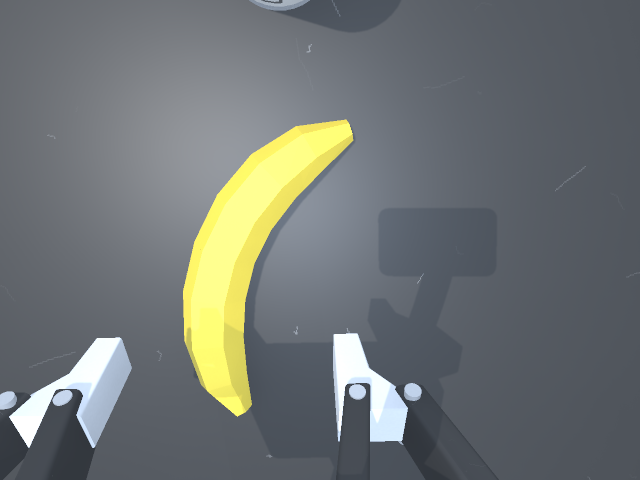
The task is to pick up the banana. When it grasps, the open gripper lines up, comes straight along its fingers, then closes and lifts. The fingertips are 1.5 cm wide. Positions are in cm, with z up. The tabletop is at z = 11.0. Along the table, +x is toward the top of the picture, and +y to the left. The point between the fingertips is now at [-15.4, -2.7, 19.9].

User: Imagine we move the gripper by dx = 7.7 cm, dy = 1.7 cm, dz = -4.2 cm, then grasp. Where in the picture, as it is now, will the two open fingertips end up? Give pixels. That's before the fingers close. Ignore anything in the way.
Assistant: [118, 132] and [285, 131]

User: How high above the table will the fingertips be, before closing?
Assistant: 4.7 cm

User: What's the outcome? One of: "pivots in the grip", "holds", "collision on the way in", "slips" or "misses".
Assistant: misses

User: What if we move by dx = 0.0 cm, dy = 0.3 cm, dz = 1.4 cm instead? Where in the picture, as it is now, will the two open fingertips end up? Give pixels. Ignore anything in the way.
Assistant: [96, 372] and [326, 368]

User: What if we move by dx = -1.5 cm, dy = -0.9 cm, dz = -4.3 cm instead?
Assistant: [191, 348] and [346, 345]
